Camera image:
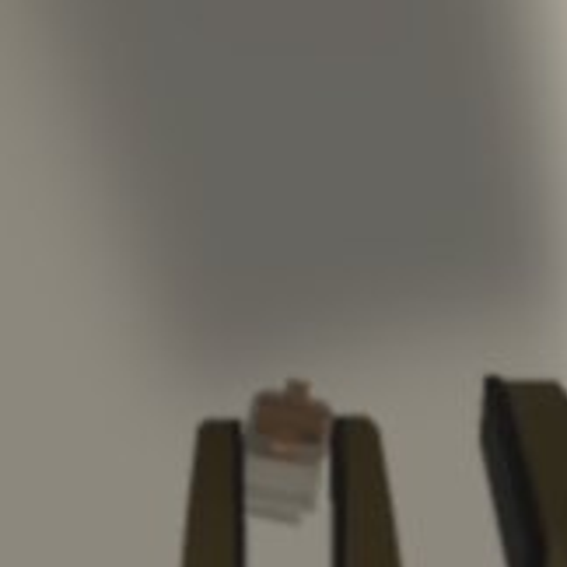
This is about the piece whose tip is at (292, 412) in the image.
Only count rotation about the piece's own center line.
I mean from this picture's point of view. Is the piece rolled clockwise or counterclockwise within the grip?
Clockwise
